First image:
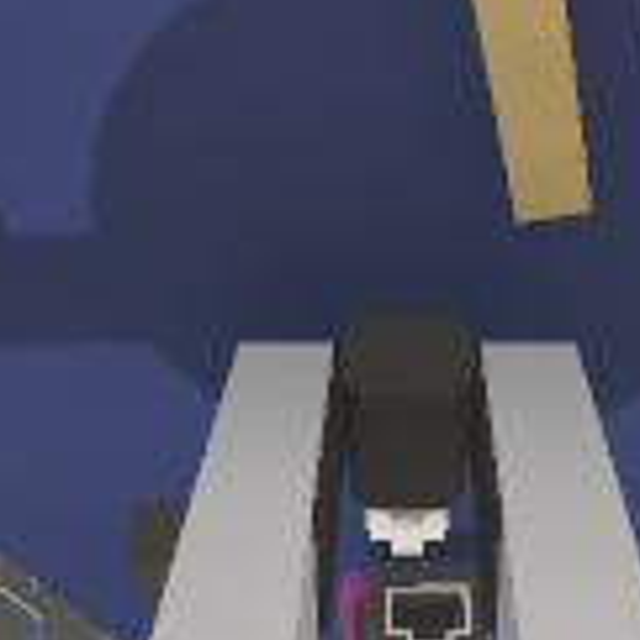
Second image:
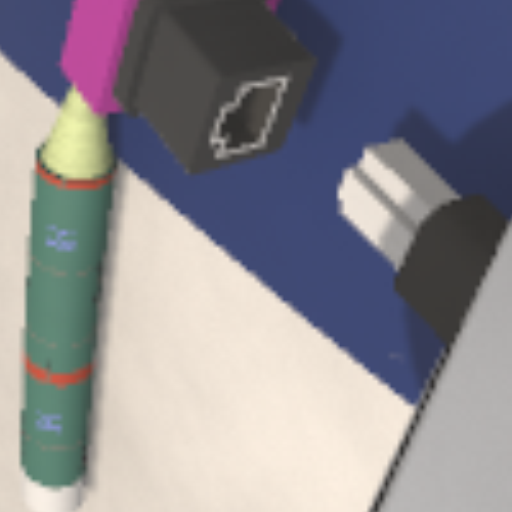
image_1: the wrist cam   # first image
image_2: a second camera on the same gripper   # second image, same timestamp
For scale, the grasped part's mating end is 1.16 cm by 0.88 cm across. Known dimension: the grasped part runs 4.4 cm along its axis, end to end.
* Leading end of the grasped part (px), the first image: [407, 523]
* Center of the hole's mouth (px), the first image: [428, 610]
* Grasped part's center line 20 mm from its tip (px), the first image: [407, 455]
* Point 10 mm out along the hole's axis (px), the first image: [433, 584]
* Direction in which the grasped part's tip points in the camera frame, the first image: [0.00, 0.59, 0.81]
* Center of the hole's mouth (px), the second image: [252, 116]
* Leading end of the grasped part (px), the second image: [369, 174]
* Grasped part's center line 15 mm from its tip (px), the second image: [437, 241]
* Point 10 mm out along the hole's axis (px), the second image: [289, 161]
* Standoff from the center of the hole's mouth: 20 mm
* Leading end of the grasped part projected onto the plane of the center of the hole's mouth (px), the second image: [291, 86]
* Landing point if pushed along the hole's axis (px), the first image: [399, 579]
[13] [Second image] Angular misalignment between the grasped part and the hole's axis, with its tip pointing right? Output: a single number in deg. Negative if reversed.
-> -2
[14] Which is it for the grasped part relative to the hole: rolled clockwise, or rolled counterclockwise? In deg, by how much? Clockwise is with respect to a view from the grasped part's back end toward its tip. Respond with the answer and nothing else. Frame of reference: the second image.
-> 3 deg clockwise
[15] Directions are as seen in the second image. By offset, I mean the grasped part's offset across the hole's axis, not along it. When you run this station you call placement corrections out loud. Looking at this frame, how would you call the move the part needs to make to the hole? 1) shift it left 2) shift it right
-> 1
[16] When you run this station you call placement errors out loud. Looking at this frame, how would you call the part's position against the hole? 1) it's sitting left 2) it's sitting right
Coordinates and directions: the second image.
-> 2
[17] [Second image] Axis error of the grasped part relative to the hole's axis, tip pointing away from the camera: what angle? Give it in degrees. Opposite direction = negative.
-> 3
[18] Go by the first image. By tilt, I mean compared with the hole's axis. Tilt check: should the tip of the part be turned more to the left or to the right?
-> left
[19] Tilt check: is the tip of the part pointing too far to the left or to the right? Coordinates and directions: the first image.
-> right
